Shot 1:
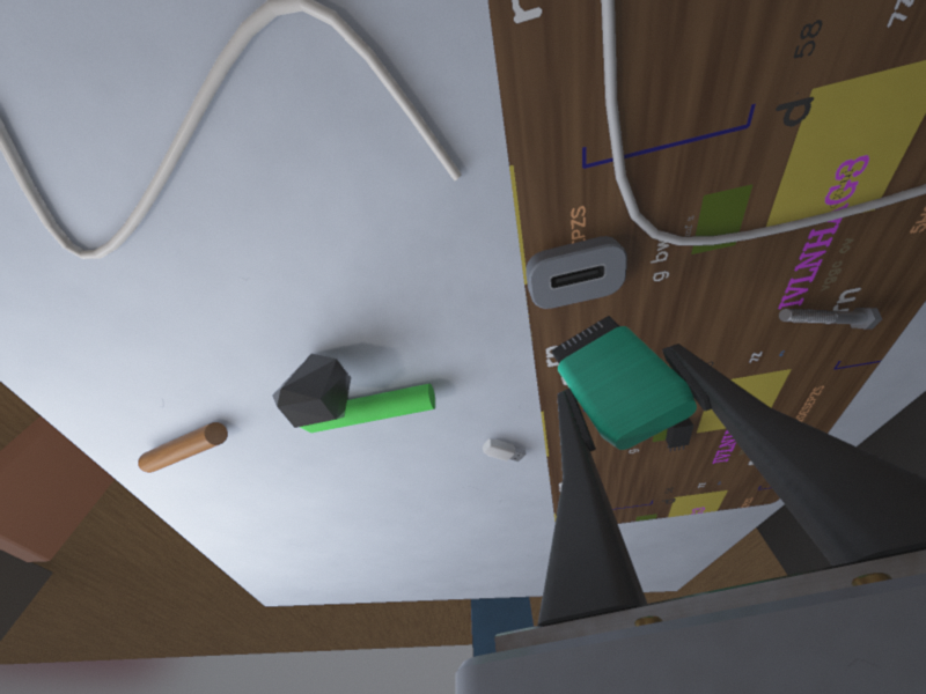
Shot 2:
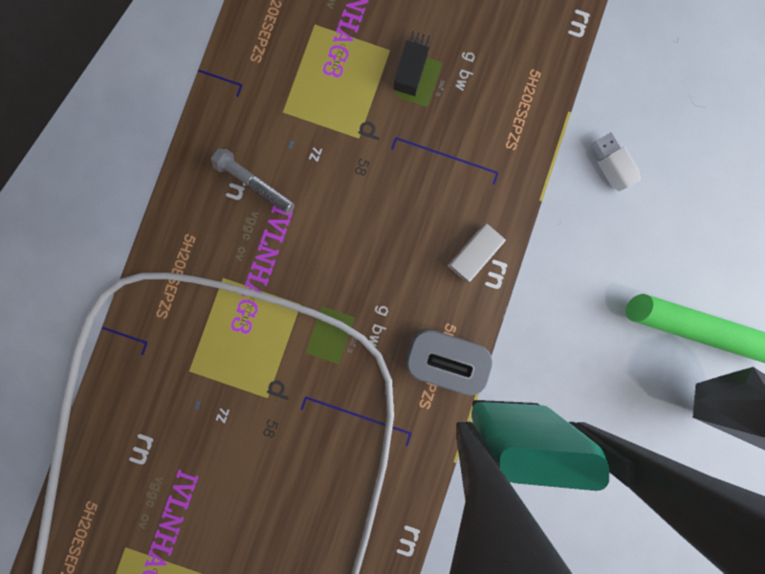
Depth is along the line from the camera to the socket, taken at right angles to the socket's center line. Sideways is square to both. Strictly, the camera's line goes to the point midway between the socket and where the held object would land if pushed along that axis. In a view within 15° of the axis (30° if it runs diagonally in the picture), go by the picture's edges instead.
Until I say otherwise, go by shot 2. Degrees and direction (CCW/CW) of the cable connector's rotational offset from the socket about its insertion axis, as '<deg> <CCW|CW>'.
17.6 CCW
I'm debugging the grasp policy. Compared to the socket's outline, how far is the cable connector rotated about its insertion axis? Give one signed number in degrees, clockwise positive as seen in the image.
-17.6°
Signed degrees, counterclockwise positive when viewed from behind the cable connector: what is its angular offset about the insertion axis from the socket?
+17.6
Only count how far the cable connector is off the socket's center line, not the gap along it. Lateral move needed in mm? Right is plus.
-11.2 mm
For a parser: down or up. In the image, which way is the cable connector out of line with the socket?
down
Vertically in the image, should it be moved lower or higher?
Higher
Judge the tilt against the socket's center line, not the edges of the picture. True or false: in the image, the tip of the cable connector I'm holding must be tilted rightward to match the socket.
False
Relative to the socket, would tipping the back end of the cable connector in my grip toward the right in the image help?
Yes
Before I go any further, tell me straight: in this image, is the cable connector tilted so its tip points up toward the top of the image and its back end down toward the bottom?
No
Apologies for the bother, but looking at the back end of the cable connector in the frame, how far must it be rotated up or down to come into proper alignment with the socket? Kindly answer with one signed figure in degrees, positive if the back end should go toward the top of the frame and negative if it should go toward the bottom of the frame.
-3.6°
